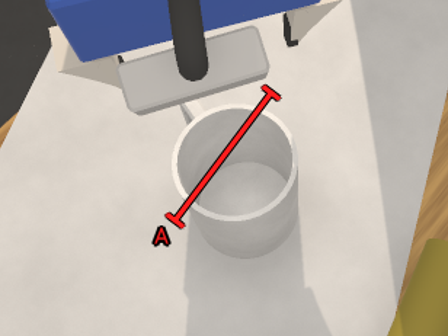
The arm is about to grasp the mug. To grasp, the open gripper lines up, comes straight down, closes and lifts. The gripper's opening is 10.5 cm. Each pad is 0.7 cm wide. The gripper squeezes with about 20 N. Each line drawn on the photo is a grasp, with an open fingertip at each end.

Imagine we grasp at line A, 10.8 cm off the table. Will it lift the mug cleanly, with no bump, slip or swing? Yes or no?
No
